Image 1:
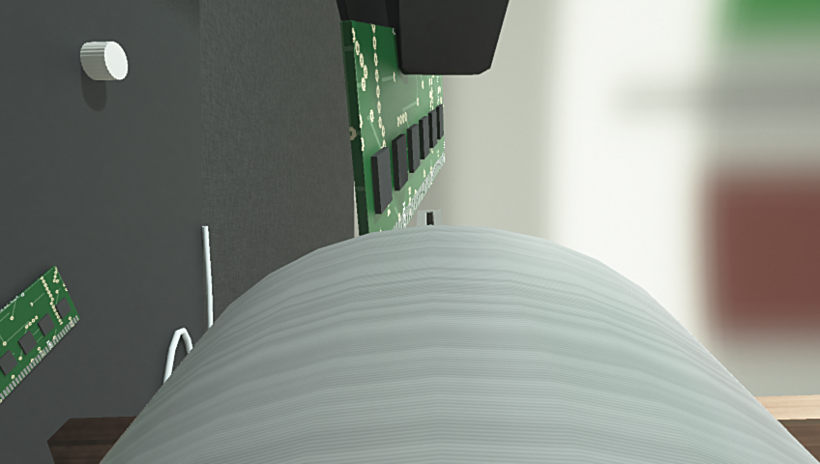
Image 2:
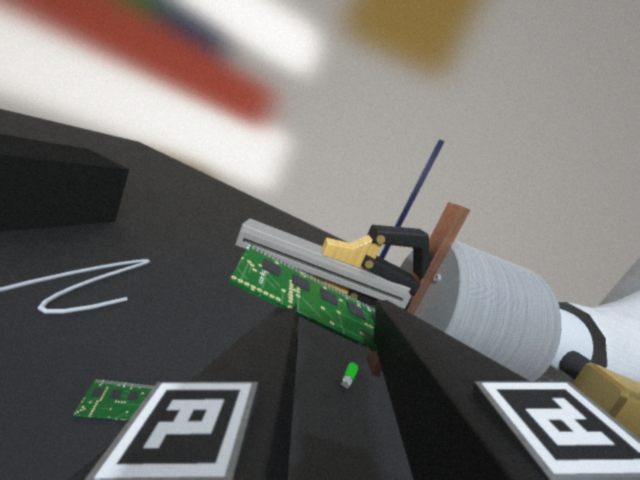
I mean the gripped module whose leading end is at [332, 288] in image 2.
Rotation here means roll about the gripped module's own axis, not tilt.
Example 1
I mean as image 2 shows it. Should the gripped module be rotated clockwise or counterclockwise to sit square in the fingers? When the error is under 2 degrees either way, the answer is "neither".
Counterclockwise
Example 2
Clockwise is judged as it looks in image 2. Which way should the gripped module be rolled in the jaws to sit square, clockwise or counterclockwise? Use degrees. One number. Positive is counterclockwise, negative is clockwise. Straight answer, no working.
30.0
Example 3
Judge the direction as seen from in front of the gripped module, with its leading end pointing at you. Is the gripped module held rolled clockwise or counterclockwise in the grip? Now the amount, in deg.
Counterclockwise, 30.0 degrees
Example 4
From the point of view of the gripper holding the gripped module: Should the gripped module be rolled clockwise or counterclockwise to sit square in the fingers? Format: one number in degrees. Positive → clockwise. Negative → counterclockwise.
-30.0
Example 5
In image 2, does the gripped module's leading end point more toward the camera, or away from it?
Away
